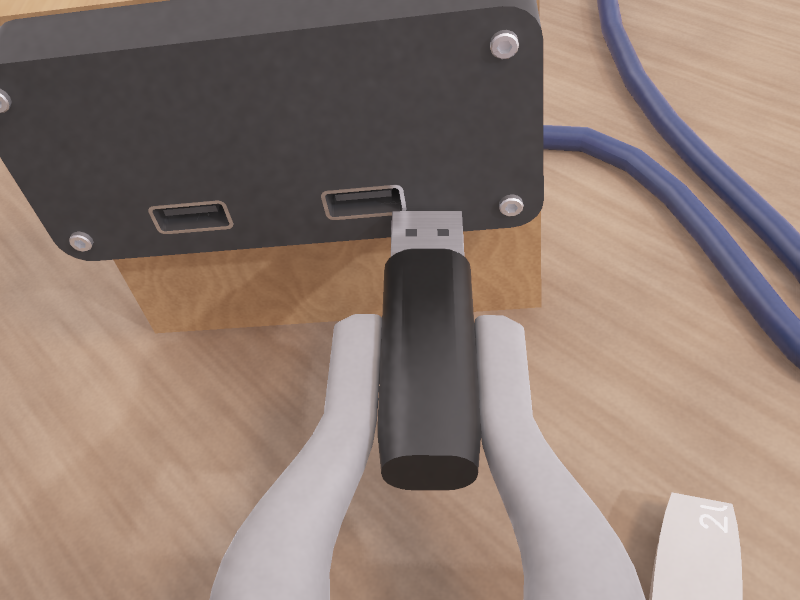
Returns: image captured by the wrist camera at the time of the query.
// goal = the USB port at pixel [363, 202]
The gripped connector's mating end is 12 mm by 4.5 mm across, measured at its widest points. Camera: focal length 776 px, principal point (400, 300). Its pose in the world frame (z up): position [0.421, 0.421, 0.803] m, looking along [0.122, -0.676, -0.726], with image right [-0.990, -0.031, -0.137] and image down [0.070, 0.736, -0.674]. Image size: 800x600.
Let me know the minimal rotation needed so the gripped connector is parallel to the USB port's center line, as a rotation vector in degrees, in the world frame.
[0, 0, -1]
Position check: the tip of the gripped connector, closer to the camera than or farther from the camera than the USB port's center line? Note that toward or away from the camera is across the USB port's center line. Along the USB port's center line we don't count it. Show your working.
Tip at (426, 220), USB port at (363, 202)
Gap along the axis ≈ 0.2 mm
Pushed straight in, it lands at (426, 219)
Its miss has a component of 12.9 px farther from the camera
Scale that way ≈ 4.41 px/mm
Offset = 12.9 / 4.41 = 2.9 mm
Answer: farther
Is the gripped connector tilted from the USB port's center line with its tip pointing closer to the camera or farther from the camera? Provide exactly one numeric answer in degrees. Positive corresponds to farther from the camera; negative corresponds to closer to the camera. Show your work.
If it were straight, the gripped connector would be seen about 42° from end-on
It's seen about 41° from end-on
Its tail end leans 42 - 41 = 1° closer to the camera, so its tip points farther from the camera
Answer: +1
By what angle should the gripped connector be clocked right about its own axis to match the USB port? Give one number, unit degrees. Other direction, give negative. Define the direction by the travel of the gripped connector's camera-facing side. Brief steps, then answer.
Across its tip, its midline runs from (392, 220) to (461, 219)
Matched to the USB port, that would run from (392, 223) to (461, 216)
So it's rolled about 7° right
Answer: -7
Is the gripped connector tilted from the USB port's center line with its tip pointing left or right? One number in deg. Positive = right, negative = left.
-1
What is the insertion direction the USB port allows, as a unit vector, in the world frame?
[0.00, -1.00, 0.00]
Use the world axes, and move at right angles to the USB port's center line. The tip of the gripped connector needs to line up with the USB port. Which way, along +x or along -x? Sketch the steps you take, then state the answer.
Move right ≈ -11.0 mm, along [-0.98, 0.00, -0.18]
Move farther from the camera ≈ -2.9 mm, along [0.18, 0.00, -0.98]
x: -11.0 × -0.98 + -2.9 × 0.18 = 10.3 mm
Answer: +x
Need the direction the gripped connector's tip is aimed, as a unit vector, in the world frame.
[0.02, -1.00, 0.00]
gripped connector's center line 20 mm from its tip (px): (427, 305)
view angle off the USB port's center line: 40°
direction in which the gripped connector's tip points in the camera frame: [0.02, -0.74, 0.68]
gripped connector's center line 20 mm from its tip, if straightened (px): (425, 305)
